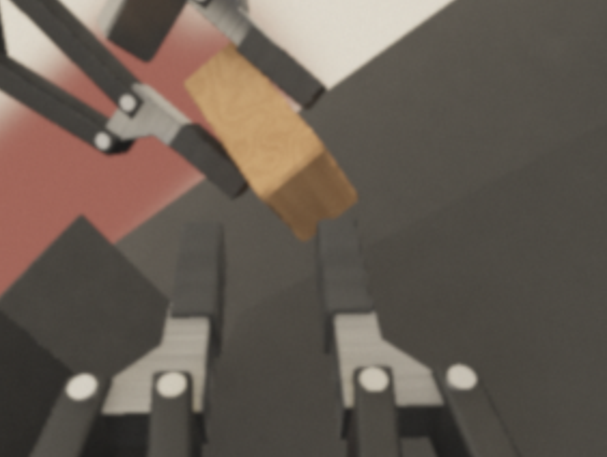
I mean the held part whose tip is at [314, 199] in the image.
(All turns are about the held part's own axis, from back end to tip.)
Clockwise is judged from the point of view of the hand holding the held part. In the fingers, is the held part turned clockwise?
no
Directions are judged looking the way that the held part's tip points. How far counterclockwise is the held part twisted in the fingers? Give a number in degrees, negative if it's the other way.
15
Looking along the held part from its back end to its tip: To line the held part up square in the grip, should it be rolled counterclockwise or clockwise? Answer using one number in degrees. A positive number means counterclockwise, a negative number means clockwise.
-15
